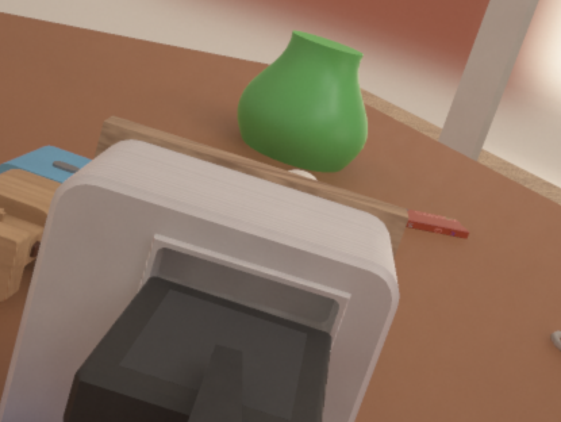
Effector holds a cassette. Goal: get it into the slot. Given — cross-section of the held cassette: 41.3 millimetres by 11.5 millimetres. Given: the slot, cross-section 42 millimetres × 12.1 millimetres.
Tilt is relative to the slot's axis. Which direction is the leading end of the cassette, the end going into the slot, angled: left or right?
right
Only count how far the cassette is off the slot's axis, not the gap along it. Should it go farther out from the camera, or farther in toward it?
Farther in toward the camera, 4 mm.
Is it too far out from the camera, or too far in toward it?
Too far out from the camera, 4 mm.
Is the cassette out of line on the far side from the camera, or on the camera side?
On the far side from the camera, 4 mm.
